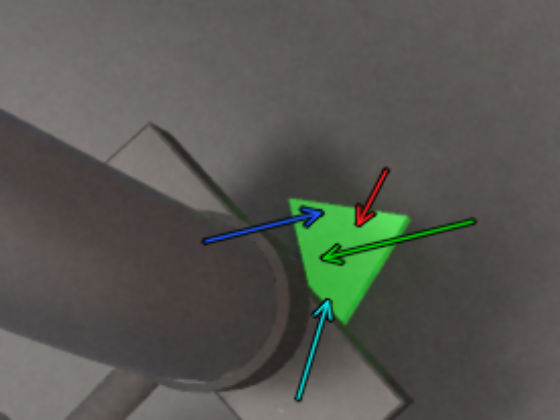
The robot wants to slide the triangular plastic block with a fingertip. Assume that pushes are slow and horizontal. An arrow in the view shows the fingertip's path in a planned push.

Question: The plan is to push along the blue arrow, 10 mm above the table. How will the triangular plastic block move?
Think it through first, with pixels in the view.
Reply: The push goes from (205, 241) to (320, 213).
In the view, it goes mostly right.
The center of mass is at (342, 255).
The push's line passes above the center of mass.
Pushing right, above the center of mass, turns it clockwise.
Answer: It slides, and turns clockwise by about 25° (seen from above).
